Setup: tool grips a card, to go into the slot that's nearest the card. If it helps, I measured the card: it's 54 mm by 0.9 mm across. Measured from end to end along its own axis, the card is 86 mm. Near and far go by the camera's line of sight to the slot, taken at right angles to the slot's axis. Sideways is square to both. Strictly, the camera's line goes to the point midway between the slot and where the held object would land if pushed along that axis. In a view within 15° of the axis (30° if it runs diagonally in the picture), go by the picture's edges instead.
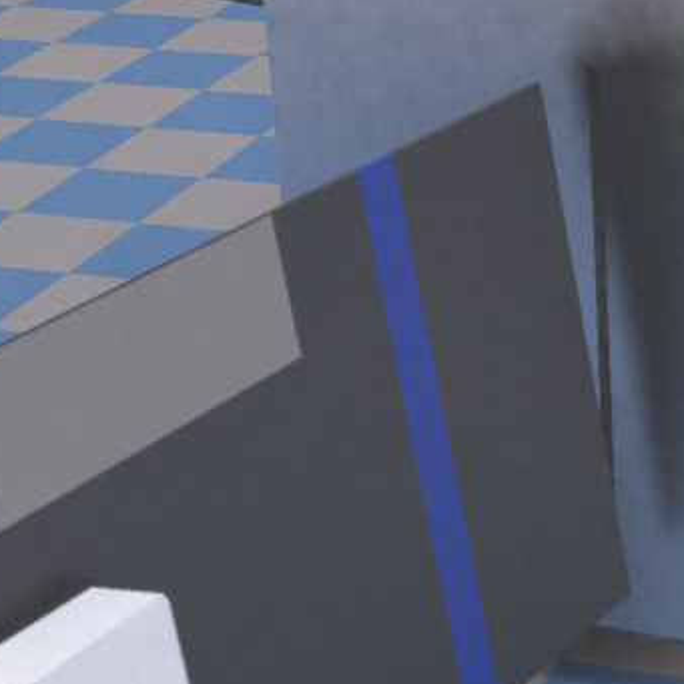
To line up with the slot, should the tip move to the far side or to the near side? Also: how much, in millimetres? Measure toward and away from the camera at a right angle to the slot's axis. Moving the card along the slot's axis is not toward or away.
0 mm
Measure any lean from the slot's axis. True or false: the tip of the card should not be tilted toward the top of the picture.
False
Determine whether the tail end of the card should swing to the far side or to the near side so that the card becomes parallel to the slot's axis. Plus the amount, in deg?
Near side, 4°
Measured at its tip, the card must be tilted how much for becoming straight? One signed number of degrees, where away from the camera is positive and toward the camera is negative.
+4°
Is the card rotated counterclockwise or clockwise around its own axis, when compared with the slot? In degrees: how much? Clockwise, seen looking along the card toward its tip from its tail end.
Counterclockwise, 9°
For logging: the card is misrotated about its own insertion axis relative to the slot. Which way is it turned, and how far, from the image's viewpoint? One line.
counterclockwise 9 degrees
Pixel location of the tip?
(584, 344)
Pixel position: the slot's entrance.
(602, 325)
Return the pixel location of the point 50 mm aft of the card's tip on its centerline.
(282, 548)
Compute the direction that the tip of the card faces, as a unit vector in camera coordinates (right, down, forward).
[0.49, -0.34, 0.80]
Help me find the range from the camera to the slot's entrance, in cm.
25.4 cm
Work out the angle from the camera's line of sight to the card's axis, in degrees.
38°
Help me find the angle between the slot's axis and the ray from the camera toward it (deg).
33°
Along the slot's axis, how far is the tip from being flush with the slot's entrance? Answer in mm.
5 mm
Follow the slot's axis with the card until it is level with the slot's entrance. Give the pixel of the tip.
(604, 326)
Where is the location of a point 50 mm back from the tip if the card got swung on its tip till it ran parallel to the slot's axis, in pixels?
(343, 571)
